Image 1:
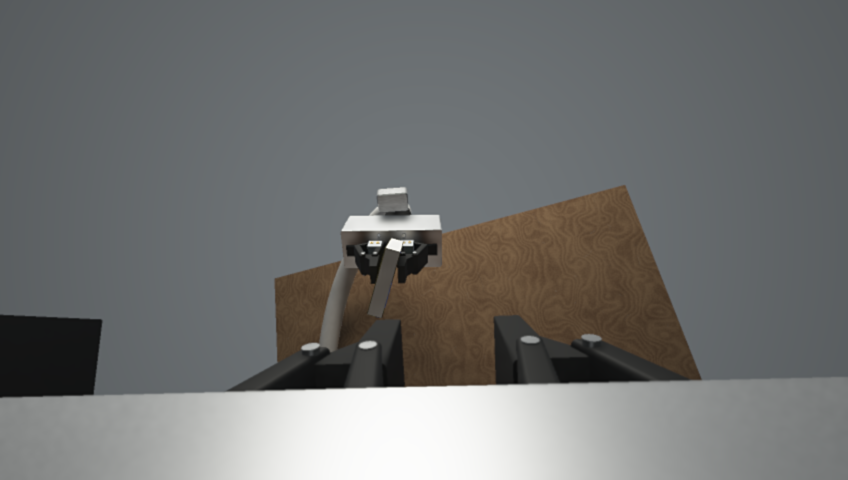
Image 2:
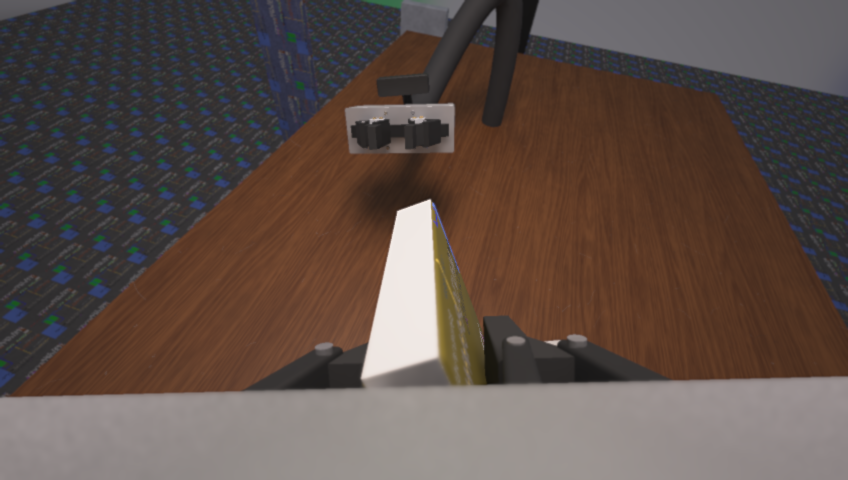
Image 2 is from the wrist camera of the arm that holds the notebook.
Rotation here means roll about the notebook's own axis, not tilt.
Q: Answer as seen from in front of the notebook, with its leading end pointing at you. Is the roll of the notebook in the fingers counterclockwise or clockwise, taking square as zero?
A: Clockwise

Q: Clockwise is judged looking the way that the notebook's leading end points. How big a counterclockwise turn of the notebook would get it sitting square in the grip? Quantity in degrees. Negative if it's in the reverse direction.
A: -16.8
